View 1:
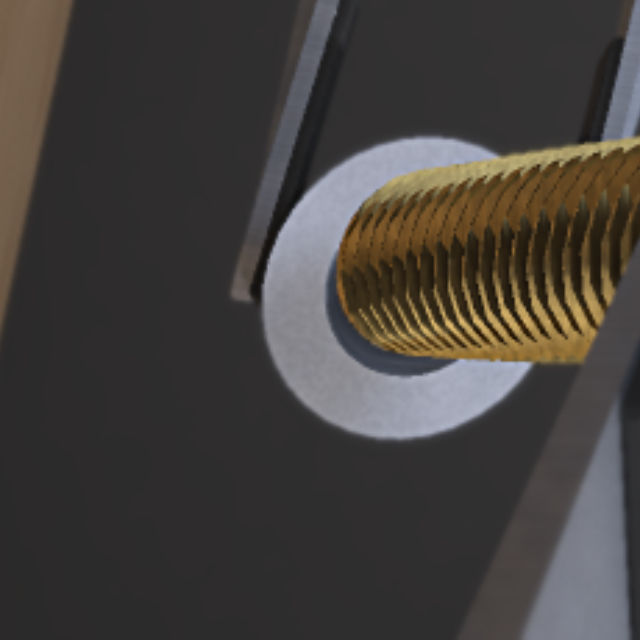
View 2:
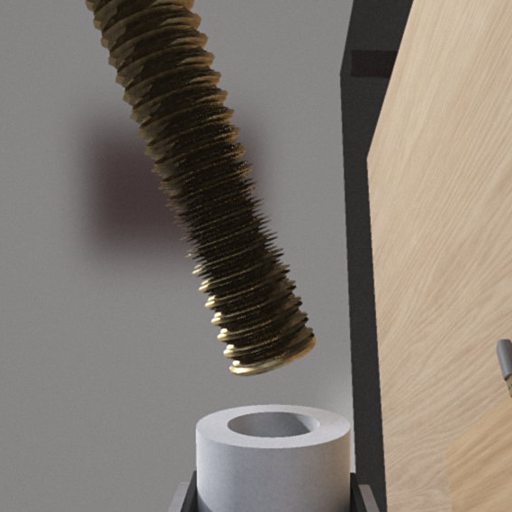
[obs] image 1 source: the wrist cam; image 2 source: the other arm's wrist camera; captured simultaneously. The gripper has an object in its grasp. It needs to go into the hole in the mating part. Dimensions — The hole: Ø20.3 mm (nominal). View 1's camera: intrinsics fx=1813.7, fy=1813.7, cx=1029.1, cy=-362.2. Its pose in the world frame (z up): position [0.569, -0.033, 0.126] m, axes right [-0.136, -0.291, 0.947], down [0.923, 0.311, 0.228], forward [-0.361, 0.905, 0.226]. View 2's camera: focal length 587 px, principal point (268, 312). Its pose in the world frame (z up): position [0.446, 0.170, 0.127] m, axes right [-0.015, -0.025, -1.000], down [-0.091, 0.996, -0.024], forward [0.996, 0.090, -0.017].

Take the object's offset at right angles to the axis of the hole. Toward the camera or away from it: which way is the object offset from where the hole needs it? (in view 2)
Toward
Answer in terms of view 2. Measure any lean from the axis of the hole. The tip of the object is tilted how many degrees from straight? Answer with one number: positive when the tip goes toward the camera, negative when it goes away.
-5°
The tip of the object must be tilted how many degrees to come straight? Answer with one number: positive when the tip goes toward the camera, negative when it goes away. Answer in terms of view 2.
+5°
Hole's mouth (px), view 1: (416, 284)
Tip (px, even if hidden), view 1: (421, 261)
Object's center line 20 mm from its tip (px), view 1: (496, 257)
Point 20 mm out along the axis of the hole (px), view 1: (419, 287)
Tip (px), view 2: (274, 358)
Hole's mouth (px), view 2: (273, 423)
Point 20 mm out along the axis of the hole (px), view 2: (272, 333)
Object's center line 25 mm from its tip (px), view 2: (233, 247)
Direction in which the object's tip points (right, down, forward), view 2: [0.35, 0.92, 0.16]
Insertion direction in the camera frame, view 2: [0.01, 1.00, 0.09]
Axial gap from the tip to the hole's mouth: 15 mm
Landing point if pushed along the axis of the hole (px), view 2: (275, 427)
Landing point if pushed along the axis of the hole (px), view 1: (418, 261)
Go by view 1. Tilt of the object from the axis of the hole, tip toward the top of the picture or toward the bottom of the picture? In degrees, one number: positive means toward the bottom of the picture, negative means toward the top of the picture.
1
